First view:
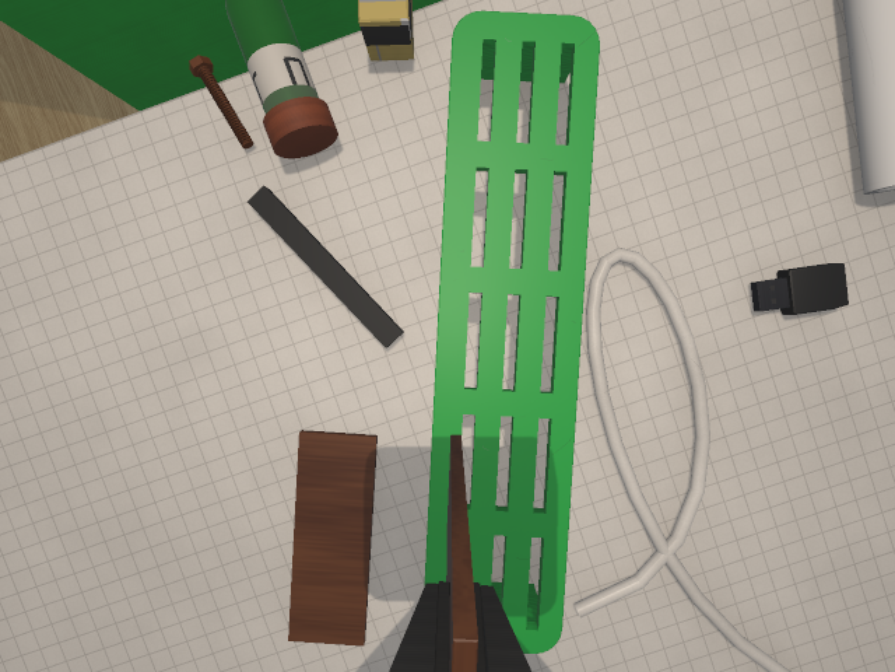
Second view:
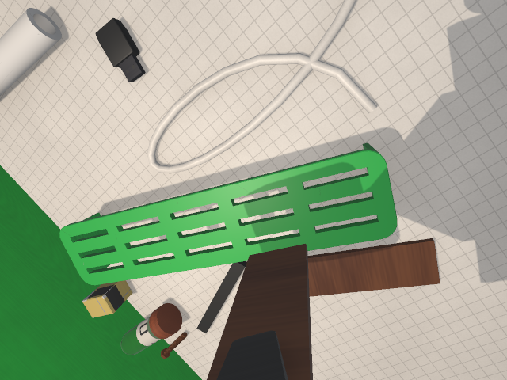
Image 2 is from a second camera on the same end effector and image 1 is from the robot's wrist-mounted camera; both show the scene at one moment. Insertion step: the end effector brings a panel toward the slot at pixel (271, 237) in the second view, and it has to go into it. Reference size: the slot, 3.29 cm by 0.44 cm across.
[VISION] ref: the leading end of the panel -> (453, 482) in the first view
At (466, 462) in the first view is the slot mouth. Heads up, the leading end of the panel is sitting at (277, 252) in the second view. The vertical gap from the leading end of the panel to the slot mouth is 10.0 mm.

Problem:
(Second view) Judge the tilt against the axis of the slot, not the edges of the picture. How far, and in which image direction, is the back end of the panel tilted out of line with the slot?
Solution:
2.5° to the right

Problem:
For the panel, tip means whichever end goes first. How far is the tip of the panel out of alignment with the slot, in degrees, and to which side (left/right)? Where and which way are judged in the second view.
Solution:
2.5 degrees, left

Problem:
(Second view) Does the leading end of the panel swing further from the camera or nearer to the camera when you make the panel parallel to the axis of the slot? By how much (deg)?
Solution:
nearer, 1.8°

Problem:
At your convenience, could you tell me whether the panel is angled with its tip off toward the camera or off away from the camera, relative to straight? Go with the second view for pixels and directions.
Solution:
Away

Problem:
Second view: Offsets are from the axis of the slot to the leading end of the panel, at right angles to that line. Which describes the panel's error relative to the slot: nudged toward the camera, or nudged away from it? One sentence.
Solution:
It's nudged away from the camera.

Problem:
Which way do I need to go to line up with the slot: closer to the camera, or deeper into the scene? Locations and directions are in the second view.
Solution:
Closer to the camera.
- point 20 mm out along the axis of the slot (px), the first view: (469, 482)
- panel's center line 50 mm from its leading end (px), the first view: (456, 576)
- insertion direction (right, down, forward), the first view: [0.01, -0.05, 1.00]
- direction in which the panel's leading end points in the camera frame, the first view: [0.00, -0.10, 0.99]
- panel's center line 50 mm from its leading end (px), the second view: (267, 319)
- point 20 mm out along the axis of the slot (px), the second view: (265, 256)
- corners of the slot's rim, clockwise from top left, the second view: (244, 239), (298, 229), (300, 236), (246, 245)
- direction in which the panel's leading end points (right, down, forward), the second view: [0.16, -0.29, 0.94]
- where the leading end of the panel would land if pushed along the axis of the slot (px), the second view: (280, 243)
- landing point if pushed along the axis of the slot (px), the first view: (453, 472)
